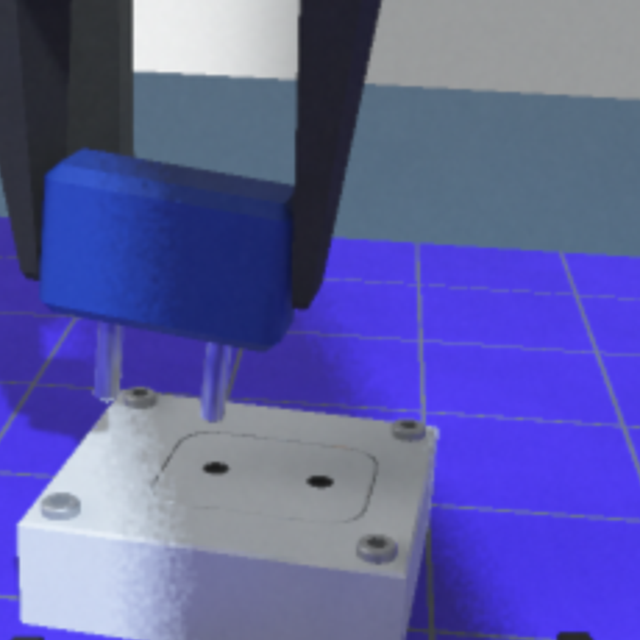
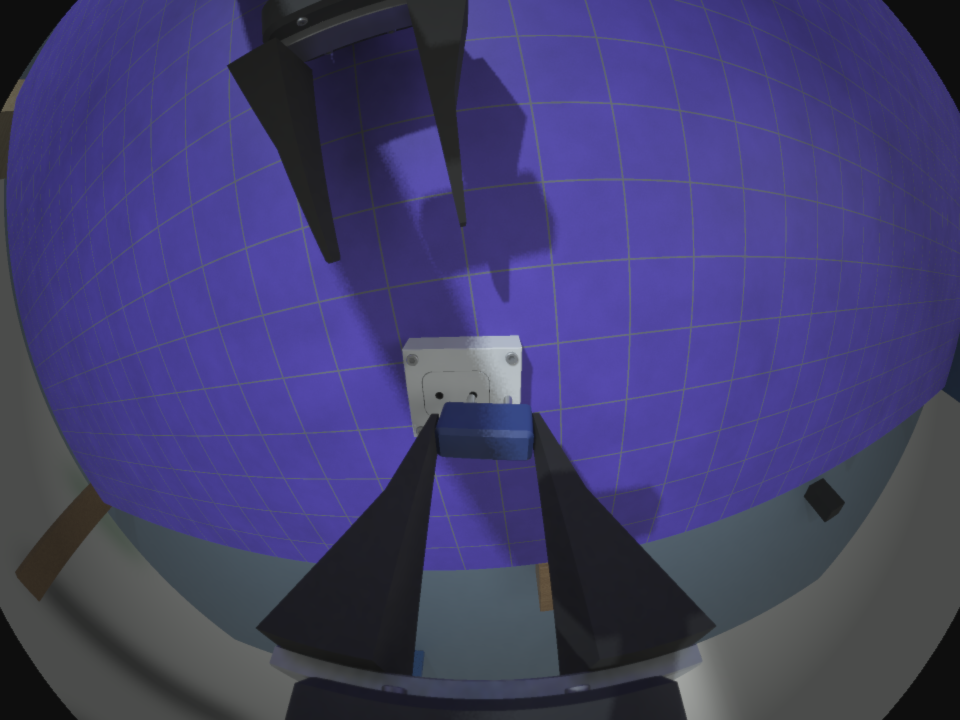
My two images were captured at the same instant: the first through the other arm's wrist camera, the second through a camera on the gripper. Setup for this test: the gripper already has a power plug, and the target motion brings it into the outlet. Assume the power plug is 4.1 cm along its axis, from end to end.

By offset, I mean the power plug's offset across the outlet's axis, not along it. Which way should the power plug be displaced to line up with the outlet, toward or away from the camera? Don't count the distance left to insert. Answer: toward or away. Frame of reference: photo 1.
away

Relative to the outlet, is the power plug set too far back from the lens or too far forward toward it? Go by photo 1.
Too far forward toward the lens, 1 mm.

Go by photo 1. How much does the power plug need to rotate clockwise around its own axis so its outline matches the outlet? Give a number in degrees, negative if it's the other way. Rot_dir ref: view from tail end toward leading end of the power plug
-1
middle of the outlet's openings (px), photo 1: (267,474)
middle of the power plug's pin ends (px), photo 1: (158,407)
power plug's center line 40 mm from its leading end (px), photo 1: (179,182)
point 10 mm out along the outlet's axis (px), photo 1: (269,424)
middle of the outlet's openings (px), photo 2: (456,395)
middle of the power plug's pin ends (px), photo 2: (489,398)
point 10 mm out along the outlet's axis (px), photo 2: (454,404)
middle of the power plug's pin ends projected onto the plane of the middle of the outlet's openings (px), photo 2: (489,386)
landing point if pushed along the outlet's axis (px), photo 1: (158,475)

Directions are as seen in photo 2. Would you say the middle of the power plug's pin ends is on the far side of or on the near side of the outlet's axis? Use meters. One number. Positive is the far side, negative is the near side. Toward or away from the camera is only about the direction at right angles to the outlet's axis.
-0.007

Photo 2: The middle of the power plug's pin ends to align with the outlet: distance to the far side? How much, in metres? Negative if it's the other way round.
+0.007
